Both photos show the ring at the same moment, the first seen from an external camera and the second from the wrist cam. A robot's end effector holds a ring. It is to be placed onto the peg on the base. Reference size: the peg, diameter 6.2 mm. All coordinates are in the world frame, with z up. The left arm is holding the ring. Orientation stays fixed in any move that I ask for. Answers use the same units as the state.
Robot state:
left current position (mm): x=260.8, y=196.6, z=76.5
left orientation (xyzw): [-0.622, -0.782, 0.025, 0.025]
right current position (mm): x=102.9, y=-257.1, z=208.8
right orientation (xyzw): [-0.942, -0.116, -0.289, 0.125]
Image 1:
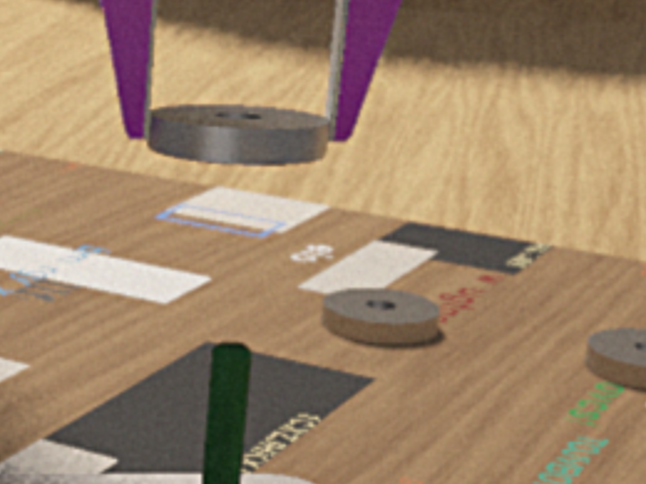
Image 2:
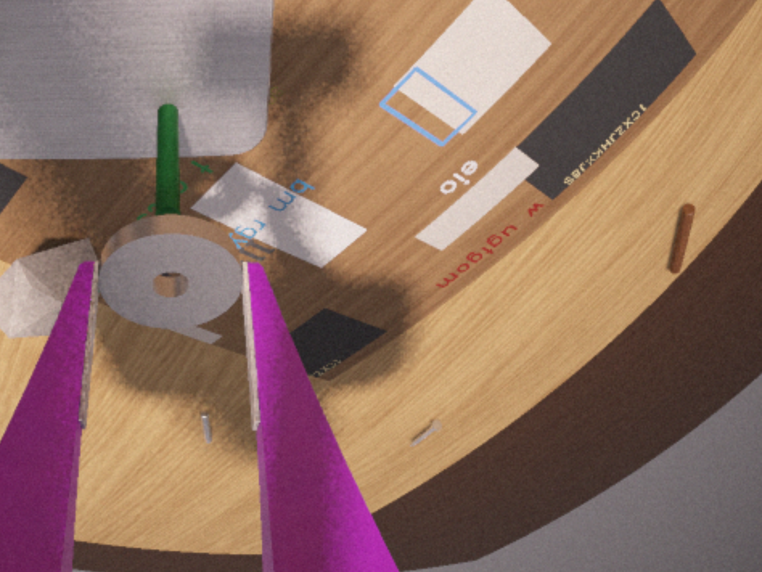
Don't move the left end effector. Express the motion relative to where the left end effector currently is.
x=0.0, y=0.0, z=0.0

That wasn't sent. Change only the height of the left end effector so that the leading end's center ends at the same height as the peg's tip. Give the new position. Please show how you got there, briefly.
Now at x=260.8, y=196.6, z=76.5
Move by x=0.0, y=0.0, z=-26.7
x: 260.8 + 0.0 = 260.8
y: 196.6 + 0.0 = 196.6
z: 76.5 - 26.7 = 49.8
Answer: x=260.8, y=196.6, z=49.8
